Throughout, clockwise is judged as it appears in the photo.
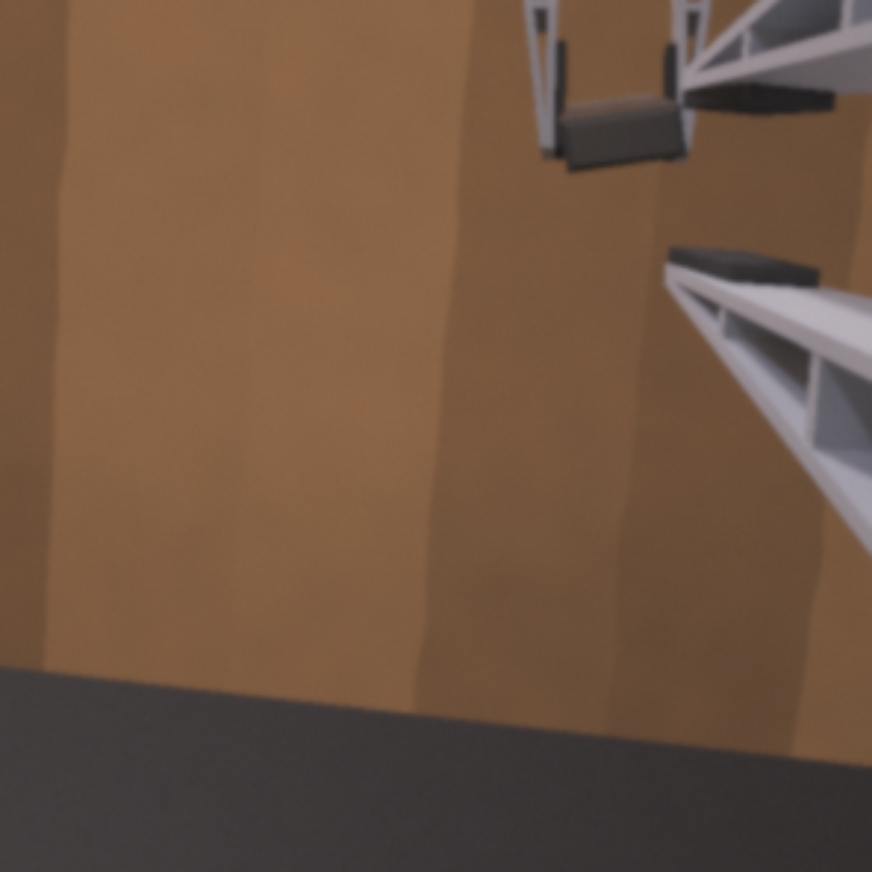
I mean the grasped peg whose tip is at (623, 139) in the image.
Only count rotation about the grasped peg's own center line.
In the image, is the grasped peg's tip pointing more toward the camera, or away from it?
Toward

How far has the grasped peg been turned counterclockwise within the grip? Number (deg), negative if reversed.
+9
